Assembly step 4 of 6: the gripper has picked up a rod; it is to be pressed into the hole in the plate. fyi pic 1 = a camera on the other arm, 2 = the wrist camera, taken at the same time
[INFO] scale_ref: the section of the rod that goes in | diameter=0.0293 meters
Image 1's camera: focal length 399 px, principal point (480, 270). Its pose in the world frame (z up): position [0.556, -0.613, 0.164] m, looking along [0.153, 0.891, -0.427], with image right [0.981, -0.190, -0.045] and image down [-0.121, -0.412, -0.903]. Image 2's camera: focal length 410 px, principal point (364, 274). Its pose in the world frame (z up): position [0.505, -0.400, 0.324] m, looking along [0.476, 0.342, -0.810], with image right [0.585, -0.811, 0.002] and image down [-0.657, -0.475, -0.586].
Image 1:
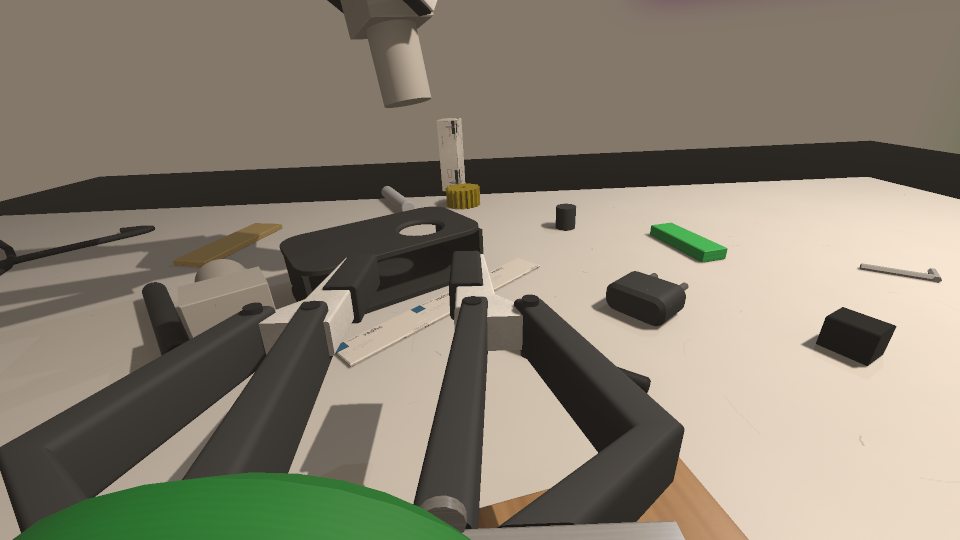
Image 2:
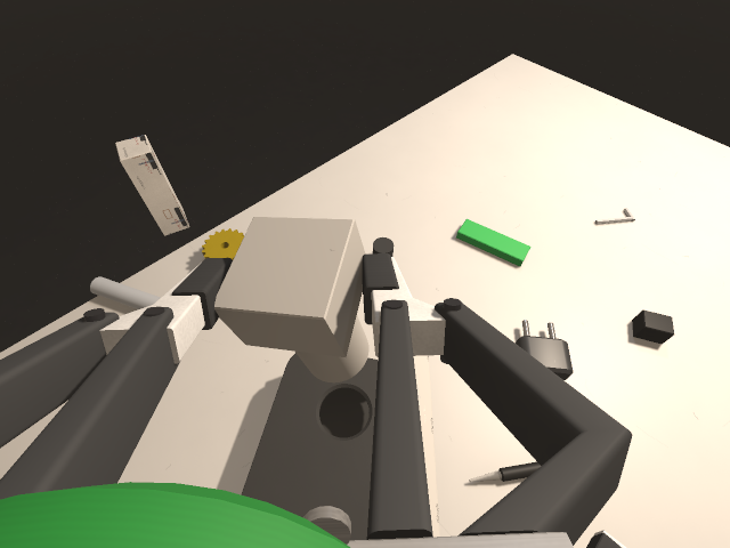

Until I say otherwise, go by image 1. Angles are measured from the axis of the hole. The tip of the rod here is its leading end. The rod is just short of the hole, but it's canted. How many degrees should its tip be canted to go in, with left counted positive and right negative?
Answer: +7°
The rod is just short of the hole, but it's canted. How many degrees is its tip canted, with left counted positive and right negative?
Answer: -7°
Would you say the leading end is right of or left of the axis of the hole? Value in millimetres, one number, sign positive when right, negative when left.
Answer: 1
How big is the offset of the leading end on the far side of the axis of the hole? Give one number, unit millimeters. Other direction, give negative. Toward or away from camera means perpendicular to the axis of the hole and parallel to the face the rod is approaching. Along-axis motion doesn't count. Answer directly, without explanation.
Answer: 1
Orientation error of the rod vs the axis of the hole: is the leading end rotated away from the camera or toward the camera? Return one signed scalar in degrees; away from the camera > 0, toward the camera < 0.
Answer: -9
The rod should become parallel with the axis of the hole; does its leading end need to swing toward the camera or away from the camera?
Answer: away
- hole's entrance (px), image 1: (420, 227)
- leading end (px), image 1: (408, 102)
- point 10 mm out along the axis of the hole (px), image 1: (418, 213)
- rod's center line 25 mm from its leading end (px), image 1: (397, 58)
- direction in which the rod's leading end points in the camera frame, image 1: [0.19, 0.93, 0.30]
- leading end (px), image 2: (337, 351)
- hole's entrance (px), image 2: (344, 411)
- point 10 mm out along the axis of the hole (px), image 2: (343, 405)
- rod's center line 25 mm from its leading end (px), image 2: (321, 325)
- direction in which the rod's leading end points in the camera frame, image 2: [0.19, 0.57, 0.80]
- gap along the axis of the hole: 80 mm
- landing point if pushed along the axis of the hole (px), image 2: (344, 408)
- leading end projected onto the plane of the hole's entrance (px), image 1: (422, 226)
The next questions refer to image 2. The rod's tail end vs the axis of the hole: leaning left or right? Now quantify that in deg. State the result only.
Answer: 11° left
